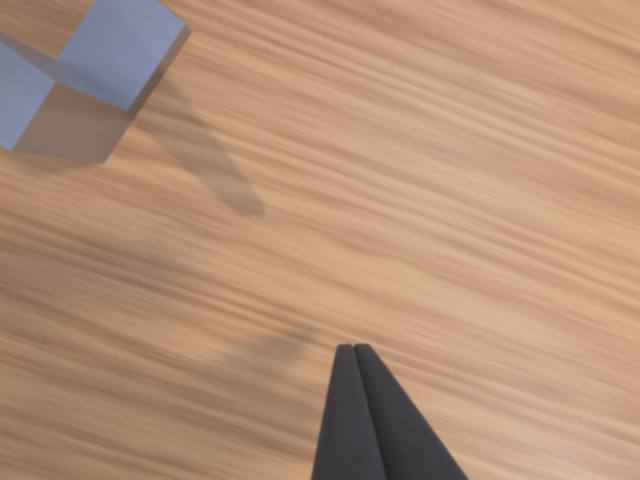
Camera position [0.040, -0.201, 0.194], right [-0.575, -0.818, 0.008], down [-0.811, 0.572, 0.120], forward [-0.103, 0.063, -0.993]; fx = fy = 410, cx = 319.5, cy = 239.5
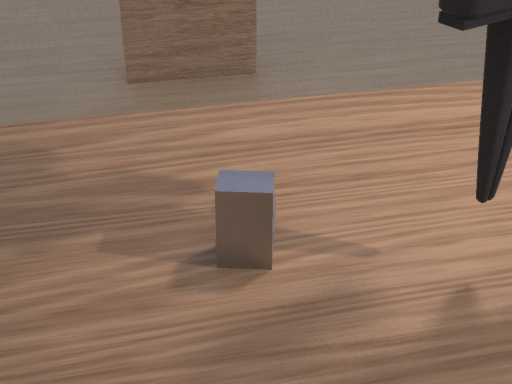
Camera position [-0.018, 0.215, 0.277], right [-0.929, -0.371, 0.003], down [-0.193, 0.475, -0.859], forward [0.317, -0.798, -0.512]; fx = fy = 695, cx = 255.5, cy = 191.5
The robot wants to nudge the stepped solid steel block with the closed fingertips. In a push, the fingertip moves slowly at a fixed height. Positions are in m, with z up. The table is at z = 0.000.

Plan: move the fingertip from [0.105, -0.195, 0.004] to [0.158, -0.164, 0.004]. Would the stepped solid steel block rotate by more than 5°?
Yes.
